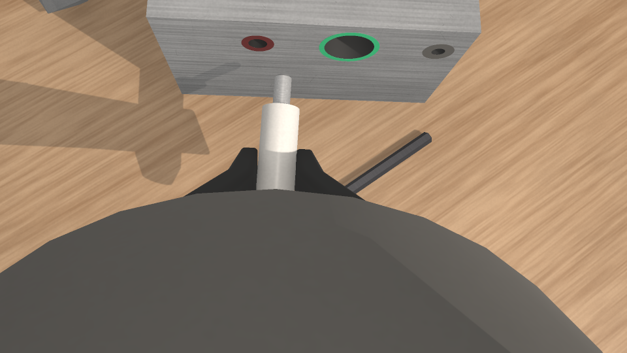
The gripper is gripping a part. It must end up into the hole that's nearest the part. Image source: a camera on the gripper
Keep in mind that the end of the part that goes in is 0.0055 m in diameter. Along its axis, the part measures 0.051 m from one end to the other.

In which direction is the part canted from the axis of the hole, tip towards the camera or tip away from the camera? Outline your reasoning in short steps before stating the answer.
Tip at [283, 75]
30 mm back along its center line: [276, 167]
If it were straight, that would be at [281, 165]
The difference has a component of 1.7 px away from the camera
At about 0.77 px/mm, that's 1.7 / 0.77 = 2.2 mm
Its back end leans asin(2.2 / 30) = 4° that way, so its tip points towards the camera
Answer: towards

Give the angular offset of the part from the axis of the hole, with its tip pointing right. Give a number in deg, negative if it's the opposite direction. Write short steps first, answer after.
Tip at [283, 75]
30 mm back along its center line: [276, 167]
If it were straight, that would be at [281, 165]
The difference has a component of 4.2 px left
At about 3.21 px/mm, that's 4.2 / 3.21 = 1.3 mm
Its back end leans asin(1.3 / 30) = 2° that way, so its tip points right
Answer: 2

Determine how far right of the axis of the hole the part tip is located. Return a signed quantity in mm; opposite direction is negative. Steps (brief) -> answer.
Tip at [283, 75], hole at [257, 43]
Gap along the axis ≈ 10.7 mm
Pushed straight in, it lands at [284, 45]
Its miss has a component of 26.3 px right
Scale that way ≈ 3.07 px/mm
Offset = 26.3 / 3.07 = 8.6 mm
Answer: 8.6
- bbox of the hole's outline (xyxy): [248, 39, 267, 48]
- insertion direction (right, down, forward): [0.01, -0.98, 0.22]
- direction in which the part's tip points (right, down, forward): [0.06, -0.99, 0.15]
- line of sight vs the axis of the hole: 63°
